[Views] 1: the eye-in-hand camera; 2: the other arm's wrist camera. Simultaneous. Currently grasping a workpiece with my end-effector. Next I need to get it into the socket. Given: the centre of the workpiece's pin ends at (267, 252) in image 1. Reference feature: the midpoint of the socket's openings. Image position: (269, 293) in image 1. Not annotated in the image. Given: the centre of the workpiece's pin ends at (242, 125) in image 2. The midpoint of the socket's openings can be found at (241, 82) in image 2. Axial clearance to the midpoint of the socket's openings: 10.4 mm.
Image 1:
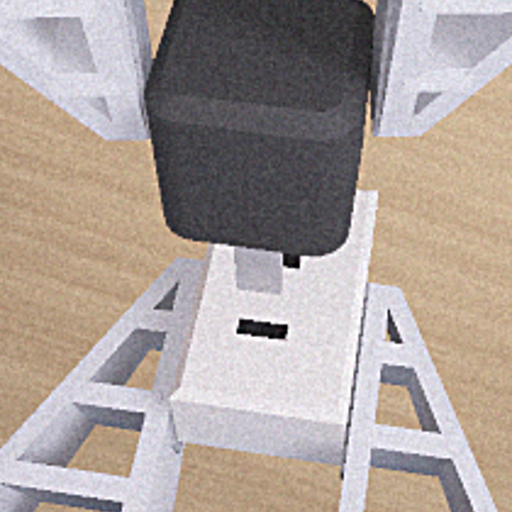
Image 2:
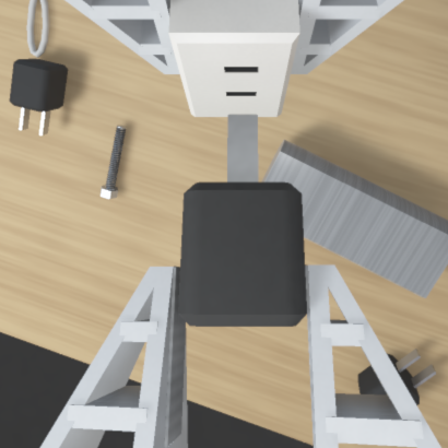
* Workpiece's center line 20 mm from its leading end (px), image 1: (265, 163)
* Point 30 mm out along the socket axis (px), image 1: (266, 169)
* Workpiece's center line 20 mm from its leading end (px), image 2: (242, 213)
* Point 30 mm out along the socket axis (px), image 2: (241, 211)
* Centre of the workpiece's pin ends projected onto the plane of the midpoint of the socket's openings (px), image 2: (242, 83)
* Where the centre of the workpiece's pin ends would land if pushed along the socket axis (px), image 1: (268, 290)
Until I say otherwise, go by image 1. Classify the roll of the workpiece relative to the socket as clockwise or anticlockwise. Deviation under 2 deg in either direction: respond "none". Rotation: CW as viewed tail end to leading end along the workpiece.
none
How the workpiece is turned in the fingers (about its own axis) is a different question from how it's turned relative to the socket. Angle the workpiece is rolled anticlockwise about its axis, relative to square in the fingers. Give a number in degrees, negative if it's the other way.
-10
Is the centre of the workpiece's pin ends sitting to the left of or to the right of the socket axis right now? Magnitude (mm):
0.2 mm left
